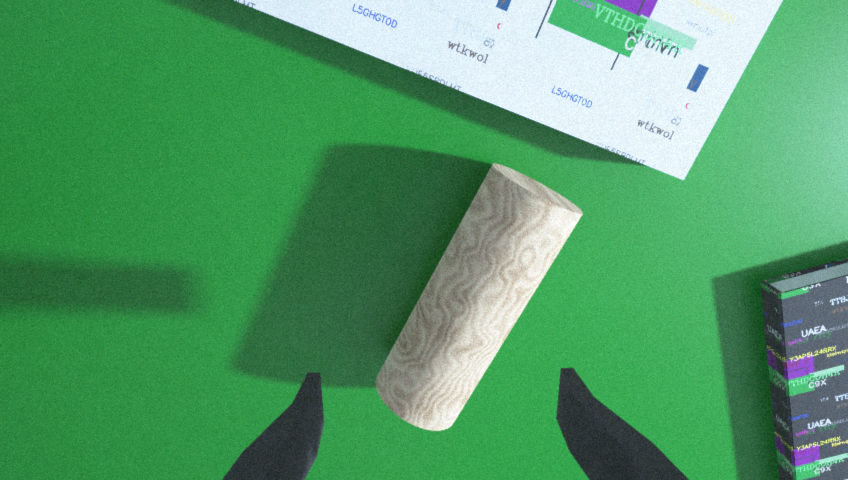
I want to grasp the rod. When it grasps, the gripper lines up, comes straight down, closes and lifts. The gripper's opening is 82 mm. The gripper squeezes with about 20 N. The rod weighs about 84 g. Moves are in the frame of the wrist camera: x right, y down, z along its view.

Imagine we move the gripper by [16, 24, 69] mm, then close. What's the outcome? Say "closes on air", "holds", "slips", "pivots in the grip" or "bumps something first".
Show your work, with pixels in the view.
Open fingertips: [384, 407] and [557, 404]
Their height above the table: 15 mm
Way in: clear.
The fingers overlap it by 25 mm from their tips.
They meet a corner or a slope.
That's too steep for friction to hold.
Answer: slips
